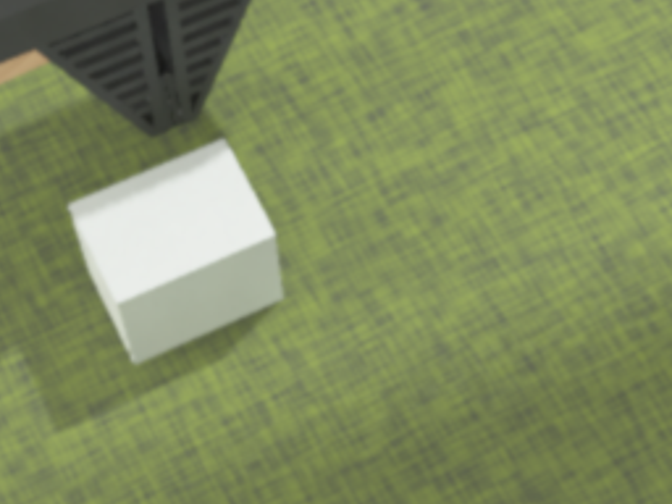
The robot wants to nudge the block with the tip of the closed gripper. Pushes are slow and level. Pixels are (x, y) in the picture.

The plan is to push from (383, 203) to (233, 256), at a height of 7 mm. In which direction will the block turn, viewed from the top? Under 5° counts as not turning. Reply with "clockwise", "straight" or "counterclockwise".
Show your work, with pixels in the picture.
In the picture, it goes mostly left.
The center of mass is at (178, 253). Projected to the push's height, it's at (183, 273).
The push's line passes through the center of mass.
Pushing left, through the center of mass, slides it with almost no turn.
Answer: straight
